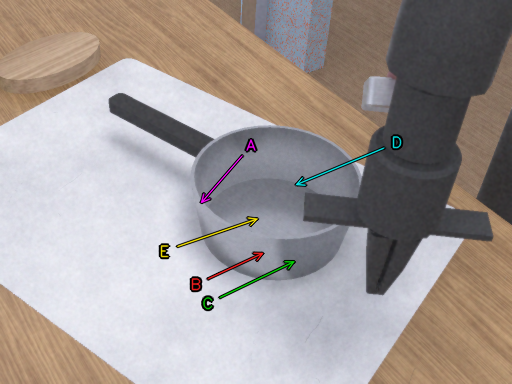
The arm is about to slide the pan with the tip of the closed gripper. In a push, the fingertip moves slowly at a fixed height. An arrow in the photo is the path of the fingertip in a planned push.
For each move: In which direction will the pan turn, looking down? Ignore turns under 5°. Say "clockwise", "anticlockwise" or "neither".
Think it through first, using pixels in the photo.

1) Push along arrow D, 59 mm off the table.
Center of mass: (267, 204)
Path: (383, 148) to (296, 184)
Looking along the push, its line passes 20 mm left of the center of mass.
Pushing on the left turns it clockwise.
Answer: clockwise
